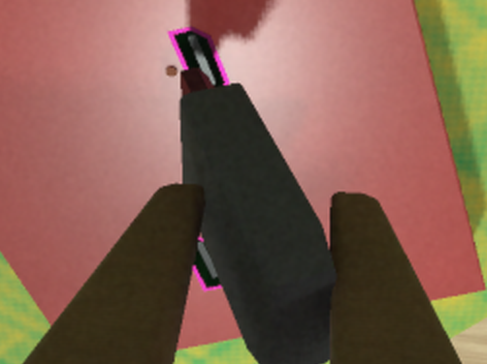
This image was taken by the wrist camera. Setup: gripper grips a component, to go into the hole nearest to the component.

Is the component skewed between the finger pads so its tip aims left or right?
Left
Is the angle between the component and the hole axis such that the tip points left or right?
Left
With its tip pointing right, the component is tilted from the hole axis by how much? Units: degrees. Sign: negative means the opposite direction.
-19.9
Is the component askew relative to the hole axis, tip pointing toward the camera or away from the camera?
Away
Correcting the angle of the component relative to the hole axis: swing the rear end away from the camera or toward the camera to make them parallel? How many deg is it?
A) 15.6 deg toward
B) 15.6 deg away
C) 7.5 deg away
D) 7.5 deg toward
C
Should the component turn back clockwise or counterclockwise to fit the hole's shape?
counterclockwise
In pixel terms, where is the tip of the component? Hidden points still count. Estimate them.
x=194, y=102
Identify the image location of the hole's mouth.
x=201, y=63
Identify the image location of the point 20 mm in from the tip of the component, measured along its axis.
x=234, y=185
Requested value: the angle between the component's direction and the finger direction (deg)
25.2 deg
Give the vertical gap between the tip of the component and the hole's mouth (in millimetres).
9.0 mm
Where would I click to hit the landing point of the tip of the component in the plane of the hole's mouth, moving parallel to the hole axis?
x=198, y=66
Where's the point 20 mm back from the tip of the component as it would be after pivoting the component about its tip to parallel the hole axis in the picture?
x=184, y=201
